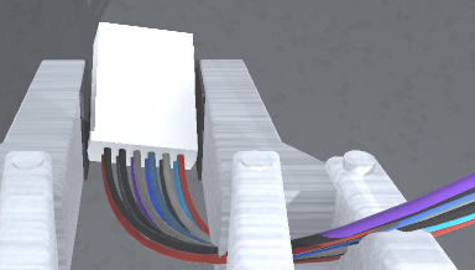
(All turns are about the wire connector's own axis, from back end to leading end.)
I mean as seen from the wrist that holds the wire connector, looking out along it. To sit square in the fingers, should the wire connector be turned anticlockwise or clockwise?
anticlockwise
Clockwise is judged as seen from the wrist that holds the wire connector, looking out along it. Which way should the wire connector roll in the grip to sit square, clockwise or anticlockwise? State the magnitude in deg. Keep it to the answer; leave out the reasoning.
anticlockwise, 12°
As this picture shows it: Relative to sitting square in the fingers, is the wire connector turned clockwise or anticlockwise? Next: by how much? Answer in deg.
clockwise, 12°
